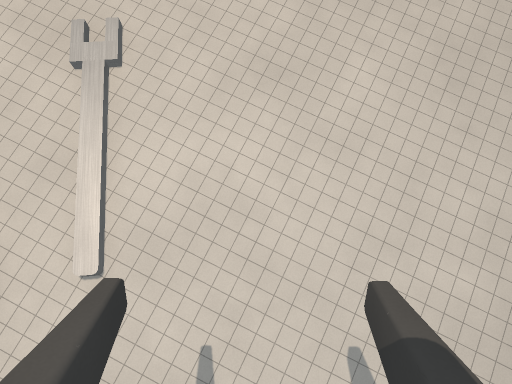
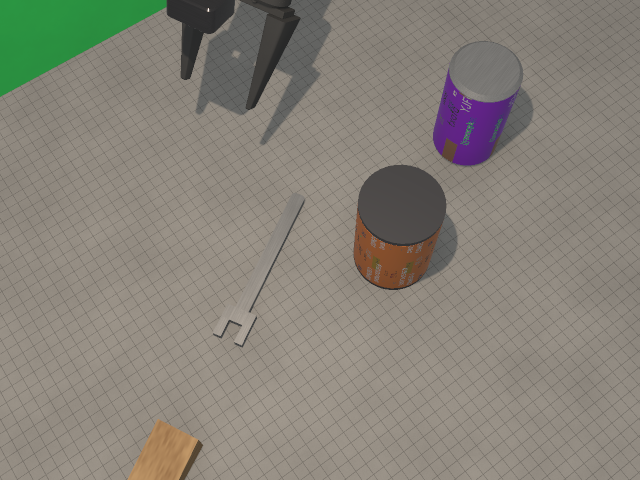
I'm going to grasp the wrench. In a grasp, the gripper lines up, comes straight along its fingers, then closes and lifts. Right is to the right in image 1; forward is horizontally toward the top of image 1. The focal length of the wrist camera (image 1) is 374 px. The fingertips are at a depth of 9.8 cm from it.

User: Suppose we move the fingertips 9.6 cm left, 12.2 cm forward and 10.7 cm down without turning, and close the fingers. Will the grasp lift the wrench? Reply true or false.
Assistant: true

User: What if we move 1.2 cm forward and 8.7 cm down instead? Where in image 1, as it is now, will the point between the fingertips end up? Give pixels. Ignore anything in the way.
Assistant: (246, 269)

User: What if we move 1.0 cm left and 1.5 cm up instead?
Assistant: (203, 291)

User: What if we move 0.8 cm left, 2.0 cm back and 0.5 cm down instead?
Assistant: (215, 372)

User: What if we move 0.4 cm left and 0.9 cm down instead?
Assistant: (233, 293)

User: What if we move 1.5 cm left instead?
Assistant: (187, 293)

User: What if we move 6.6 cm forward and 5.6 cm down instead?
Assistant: (247, 143)
